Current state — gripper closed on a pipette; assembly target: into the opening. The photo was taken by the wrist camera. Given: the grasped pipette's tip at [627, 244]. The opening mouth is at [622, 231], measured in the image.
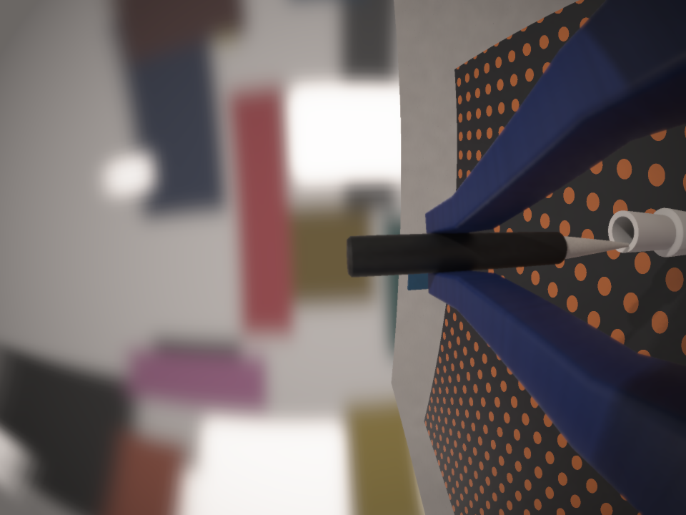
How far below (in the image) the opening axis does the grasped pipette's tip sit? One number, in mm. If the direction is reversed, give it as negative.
6
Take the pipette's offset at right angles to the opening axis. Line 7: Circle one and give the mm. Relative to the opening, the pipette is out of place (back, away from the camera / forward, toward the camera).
Forward, toward the camera, 5 mm
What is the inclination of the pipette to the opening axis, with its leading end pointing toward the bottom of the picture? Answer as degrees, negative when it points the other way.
0
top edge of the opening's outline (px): [622, 216]
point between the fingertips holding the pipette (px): [446, 252]
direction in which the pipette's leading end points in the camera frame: [1.00, -0.04, 0.04]
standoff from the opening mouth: 3 mm
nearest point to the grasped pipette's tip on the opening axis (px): [620, 231]
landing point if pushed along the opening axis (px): [630, 244]
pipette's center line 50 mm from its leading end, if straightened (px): [564, 247]
